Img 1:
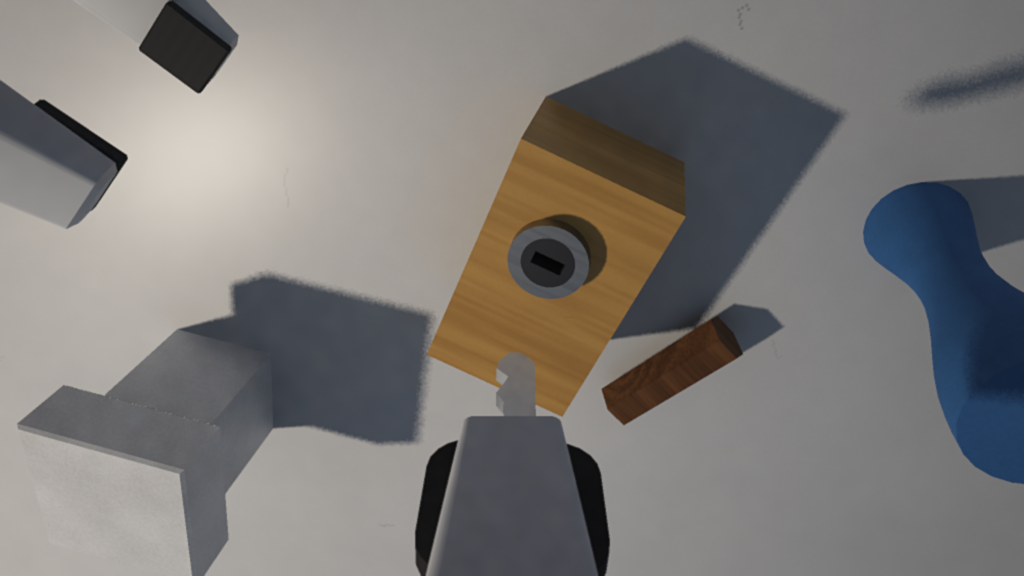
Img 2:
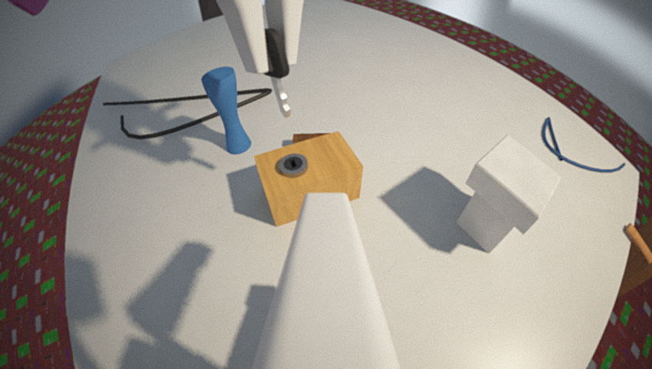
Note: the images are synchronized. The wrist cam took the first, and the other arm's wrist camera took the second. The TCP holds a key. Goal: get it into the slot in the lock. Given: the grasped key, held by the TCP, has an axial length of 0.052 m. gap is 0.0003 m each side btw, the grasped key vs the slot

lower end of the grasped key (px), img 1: (515, 358)
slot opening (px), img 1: (547, 263)
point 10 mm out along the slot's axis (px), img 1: (540, 283)
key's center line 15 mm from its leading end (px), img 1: (514, 406)
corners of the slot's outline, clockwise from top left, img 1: (535, 250), (565, 264), (559, 275), (530, 262)
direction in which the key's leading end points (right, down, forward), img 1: [0.02, -0.48, 0.88]
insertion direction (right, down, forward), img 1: [0.20, -0.49, 0.85]
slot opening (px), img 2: (293, 163)
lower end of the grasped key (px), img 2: (287, 116)
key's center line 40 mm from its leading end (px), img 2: (268, 51)
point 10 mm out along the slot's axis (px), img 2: (291, 152)
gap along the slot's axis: 38.5 mm
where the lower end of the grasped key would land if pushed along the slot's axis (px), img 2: (294, 163)
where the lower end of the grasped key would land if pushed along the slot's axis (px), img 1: (546, 265)

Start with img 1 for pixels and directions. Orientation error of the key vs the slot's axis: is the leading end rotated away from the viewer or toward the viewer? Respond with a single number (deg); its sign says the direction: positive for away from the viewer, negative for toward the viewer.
4

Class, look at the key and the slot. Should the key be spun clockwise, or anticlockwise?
clockwise

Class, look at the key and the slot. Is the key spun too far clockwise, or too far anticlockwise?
anticlockwise

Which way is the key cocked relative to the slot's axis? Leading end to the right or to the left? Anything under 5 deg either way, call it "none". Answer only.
left

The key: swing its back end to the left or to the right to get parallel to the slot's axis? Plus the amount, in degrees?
left, 10 deg

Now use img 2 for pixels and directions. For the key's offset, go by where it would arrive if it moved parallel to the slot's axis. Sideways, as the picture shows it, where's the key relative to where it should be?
Too far right
